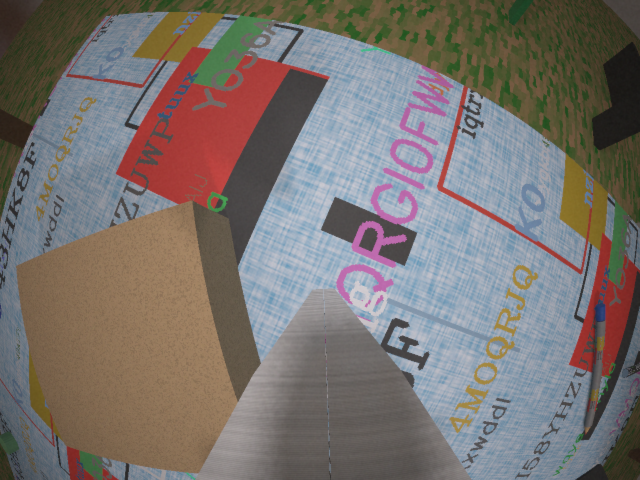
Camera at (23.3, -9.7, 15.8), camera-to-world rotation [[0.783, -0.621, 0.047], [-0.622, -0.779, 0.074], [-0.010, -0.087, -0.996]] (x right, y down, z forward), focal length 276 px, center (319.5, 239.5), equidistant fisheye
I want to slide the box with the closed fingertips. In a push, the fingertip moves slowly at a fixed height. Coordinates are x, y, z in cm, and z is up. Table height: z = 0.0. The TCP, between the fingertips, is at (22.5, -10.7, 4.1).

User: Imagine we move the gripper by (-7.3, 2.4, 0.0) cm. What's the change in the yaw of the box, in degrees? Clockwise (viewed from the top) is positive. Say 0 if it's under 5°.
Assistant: 0

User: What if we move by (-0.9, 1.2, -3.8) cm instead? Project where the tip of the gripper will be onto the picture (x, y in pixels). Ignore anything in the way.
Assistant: (297, 279)

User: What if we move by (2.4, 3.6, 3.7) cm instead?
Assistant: (310, 164)
